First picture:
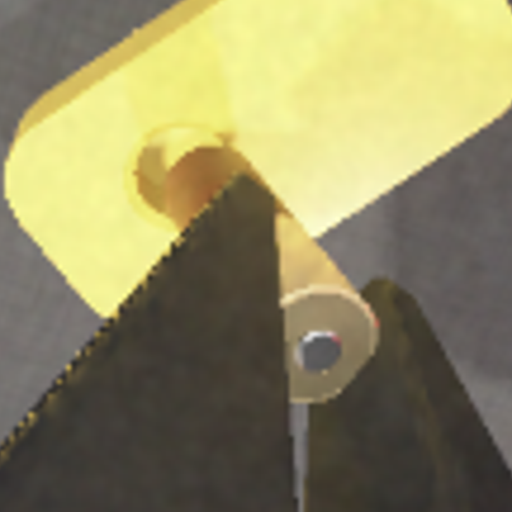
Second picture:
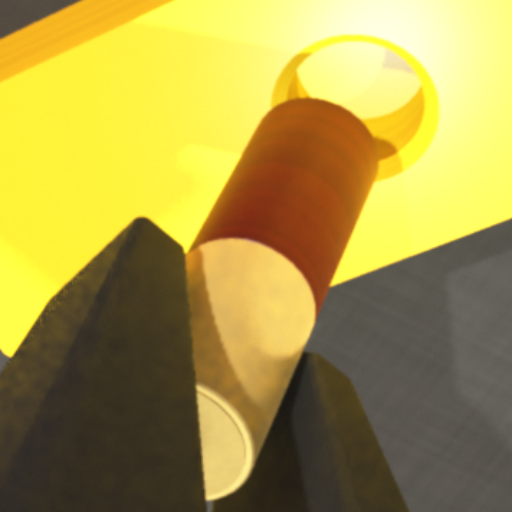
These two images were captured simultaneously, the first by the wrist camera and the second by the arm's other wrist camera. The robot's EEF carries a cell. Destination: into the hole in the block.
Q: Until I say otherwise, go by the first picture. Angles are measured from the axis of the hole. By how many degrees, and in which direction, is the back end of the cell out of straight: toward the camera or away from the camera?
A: 2°, toward the camera
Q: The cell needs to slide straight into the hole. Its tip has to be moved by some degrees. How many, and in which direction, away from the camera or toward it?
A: 2 degrees, toward the camera.
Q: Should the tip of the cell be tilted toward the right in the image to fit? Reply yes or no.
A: yes
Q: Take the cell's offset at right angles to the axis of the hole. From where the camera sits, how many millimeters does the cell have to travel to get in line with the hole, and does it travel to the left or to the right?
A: 3.7 mm, to the left
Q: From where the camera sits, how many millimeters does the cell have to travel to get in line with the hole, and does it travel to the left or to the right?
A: 3.7 mm, to the left
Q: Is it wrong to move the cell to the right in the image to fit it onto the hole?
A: Yes
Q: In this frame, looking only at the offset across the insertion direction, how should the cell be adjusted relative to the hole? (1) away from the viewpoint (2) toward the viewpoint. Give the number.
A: 1
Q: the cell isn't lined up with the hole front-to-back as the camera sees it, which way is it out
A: forward, toward the camera
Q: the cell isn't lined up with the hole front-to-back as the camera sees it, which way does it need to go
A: back, away from the camera
